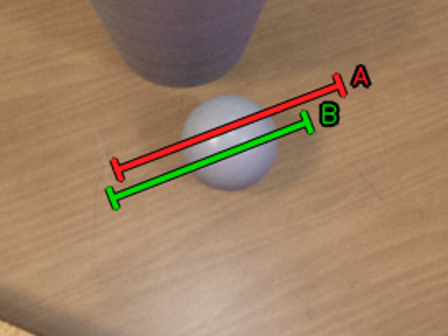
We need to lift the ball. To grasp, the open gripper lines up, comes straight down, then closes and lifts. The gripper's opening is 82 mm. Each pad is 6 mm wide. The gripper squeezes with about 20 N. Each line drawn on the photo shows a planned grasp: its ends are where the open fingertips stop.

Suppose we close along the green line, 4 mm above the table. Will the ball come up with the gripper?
Yes
